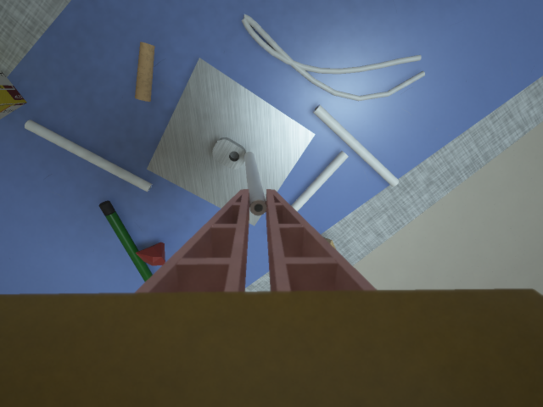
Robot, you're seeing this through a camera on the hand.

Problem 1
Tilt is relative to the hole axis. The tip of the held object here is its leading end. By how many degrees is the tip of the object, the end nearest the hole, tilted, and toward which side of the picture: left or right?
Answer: 3° to the left
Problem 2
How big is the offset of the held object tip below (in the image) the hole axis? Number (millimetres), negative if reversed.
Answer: -1.3
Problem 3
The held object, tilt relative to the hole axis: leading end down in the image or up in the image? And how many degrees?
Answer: up, 1°
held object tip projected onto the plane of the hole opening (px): (249, 154)
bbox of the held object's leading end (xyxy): [244, 151, 254, 161]
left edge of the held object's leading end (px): (244, 156)
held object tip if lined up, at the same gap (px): (233, 158)
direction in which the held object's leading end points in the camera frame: [-0.10, -0.41, 0.91]
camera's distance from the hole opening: 25.9 cm
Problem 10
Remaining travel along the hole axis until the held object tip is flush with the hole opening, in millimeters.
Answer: Can't tell exactly when looking along the axis: about 0 to 11 mm. A look from the side would settle it.
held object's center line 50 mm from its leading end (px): (252, 173)
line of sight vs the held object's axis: 14°
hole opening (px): (234, 156)
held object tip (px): (249, 156)
